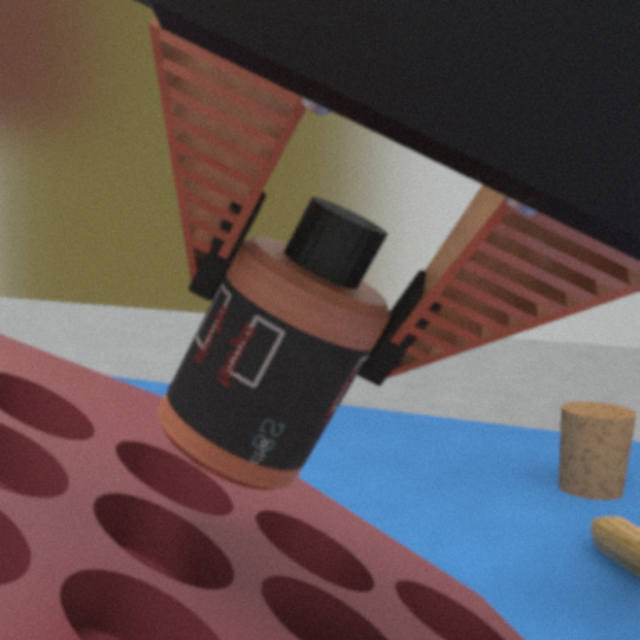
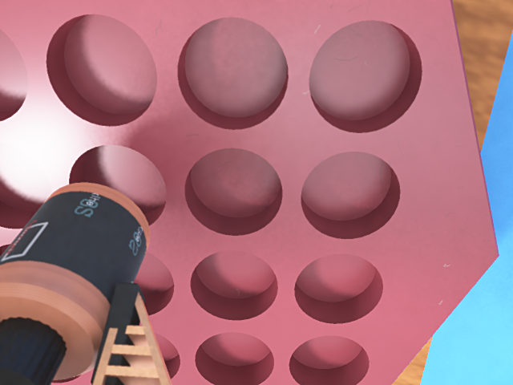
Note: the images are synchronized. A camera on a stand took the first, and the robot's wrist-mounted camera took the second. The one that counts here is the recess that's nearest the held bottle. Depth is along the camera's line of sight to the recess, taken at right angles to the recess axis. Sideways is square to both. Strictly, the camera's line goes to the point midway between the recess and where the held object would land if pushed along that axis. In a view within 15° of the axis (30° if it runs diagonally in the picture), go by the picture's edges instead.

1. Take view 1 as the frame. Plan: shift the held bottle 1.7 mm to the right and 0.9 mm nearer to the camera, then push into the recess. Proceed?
Not yet. That move goes the wrong way. Tilt the held bottle's tail end 7° further from the camera, pivoting on its leading end. Shift the held bottle 1.7 mm to the left and 0.9 mm nearer to the camera. Then guide it straight in.
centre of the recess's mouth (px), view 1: (164, 538)
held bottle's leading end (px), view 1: (222, 449)
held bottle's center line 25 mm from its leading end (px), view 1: (276, 350)
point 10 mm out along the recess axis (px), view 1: (185, 501)
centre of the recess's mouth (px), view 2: (117, 190)
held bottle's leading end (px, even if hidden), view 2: (99, 224)
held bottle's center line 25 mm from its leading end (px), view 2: (65, 282)
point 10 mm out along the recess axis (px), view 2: (108, 203)
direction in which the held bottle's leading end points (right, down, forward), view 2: [0.06, -0.55, 0.84]
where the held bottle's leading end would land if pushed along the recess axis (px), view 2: (122, 189)
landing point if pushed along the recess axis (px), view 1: (171, 541)

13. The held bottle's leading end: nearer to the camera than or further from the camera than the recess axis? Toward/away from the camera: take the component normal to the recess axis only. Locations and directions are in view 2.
nearer

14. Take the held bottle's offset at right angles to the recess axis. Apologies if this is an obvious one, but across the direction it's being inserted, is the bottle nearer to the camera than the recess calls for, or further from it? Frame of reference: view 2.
nearer
